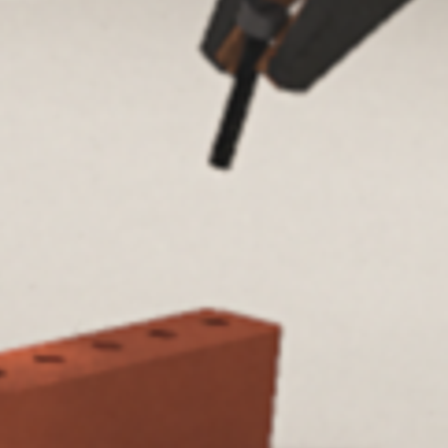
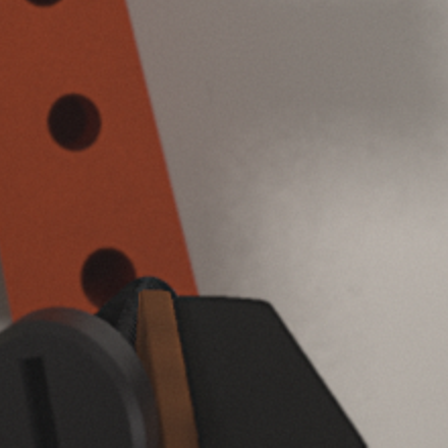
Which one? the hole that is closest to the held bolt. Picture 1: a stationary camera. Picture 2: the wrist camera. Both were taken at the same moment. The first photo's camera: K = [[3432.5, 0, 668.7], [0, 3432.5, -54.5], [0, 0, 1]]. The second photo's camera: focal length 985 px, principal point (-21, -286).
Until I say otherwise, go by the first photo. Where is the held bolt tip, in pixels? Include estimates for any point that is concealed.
(219, 165)

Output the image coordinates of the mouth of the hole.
(215, 322)

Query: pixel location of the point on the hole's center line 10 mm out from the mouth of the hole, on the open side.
(219, 269)

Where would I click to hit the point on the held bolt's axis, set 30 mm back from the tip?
(264, 19)

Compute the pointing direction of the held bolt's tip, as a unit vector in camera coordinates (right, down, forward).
[-0.32, 0.90, 0.30]

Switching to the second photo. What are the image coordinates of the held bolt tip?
(151, 310)

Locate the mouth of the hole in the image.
(108, 279)

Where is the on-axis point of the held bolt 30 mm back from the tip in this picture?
(57, 422)

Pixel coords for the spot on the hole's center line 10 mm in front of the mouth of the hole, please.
(119, 297)

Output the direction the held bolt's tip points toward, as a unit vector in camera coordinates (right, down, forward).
[0.31, 0.35, 0.88]

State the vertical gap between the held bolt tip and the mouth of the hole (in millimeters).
29.7 mm

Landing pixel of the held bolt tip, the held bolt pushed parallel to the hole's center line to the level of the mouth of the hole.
(111, 254)

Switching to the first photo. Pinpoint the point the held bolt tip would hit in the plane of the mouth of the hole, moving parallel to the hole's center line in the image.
(204, 323)

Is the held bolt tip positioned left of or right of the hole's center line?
Left

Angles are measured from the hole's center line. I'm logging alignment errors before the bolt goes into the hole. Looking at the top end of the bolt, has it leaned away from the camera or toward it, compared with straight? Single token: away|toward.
toward

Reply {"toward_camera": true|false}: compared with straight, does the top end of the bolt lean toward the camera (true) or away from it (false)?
{"toward_camera": true}

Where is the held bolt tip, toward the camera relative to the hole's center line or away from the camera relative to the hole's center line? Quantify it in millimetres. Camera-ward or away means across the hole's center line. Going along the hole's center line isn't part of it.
Toward, 1.3 mm

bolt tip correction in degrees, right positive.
11
